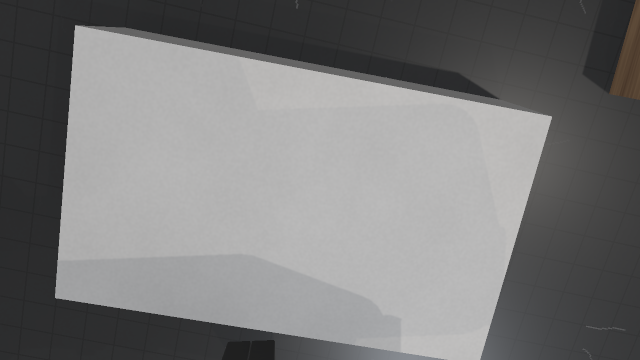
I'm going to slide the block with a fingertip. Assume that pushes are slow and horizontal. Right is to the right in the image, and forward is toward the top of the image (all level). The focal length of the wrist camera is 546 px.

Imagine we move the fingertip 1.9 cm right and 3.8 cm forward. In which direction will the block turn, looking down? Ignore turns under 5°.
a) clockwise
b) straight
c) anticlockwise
c

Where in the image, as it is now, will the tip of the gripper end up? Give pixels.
(323, 224)
